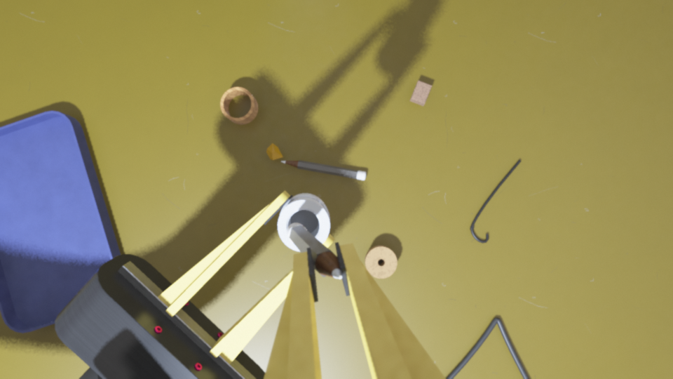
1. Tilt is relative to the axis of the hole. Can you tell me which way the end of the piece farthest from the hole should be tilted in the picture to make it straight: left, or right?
Left
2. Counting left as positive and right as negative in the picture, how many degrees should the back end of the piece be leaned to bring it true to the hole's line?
10°
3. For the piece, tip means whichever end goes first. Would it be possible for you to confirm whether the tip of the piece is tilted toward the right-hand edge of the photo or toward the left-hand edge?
It is tilted toward the left-hand edge.
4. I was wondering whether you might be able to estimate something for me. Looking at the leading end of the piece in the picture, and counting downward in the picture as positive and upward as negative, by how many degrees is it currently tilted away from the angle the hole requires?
-2°
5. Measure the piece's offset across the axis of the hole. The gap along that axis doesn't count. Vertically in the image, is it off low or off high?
Low
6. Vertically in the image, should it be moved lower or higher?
Higher
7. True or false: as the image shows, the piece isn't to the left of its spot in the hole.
False
